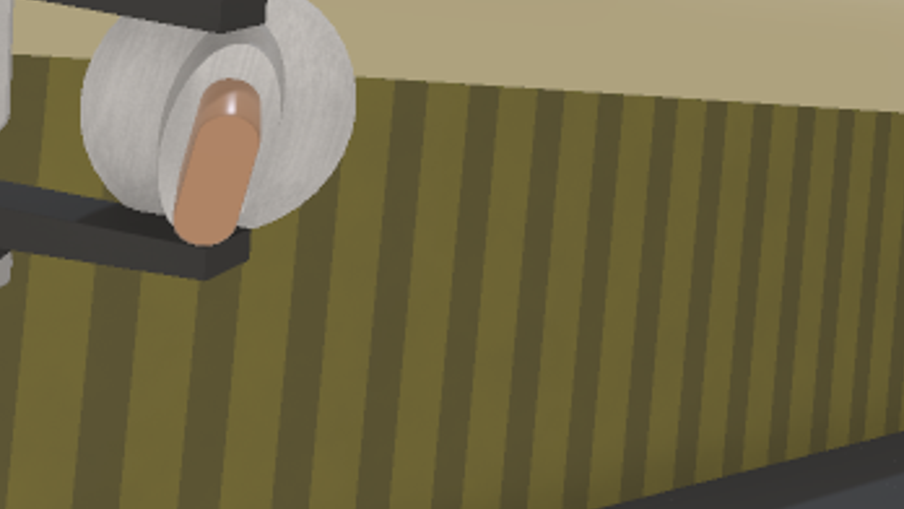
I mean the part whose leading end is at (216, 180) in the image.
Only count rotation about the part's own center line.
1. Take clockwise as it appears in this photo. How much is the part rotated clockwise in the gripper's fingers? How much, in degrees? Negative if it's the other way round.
11
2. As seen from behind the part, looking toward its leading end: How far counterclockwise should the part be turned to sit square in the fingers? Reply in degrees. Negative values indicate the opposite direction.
-11
